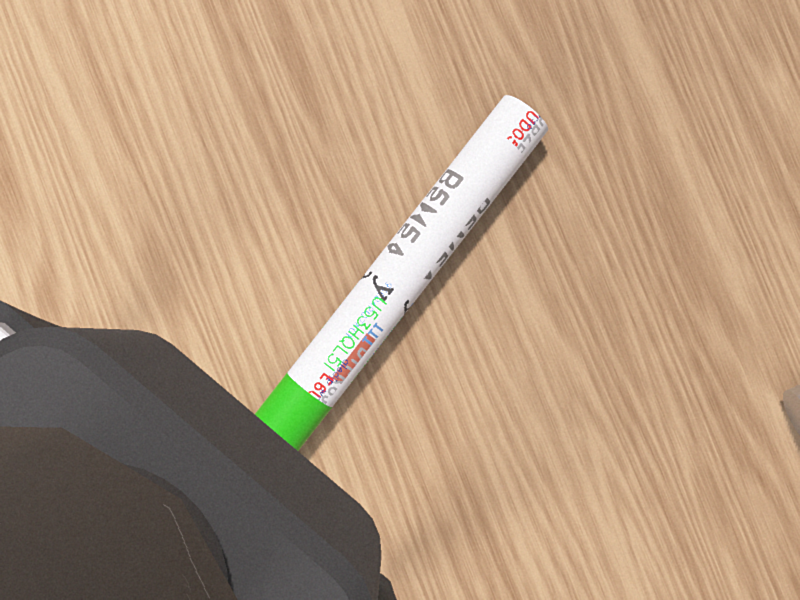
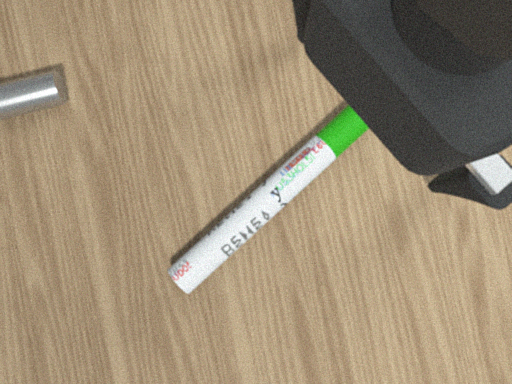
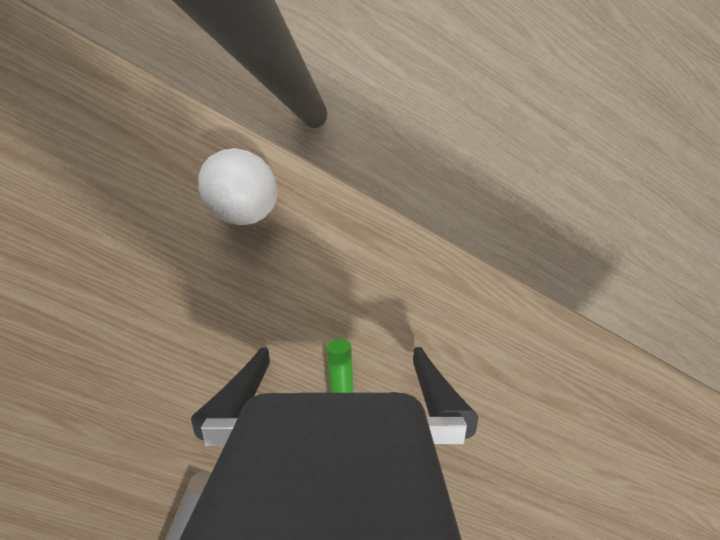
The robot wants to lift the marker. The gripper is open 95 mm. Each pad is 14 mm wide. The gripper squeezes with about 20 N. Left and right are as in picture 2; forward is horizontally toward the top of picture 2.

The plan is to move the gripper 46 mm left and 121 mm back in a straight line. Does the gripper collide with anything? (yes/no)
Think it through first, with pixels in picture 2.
Path of the gripper's tip: [373, 106] to [283, 347]
Height above the table: 8 mm to 8 mm
After 86 mm, a finger hits the marker at [259, 187].
Answer: yes
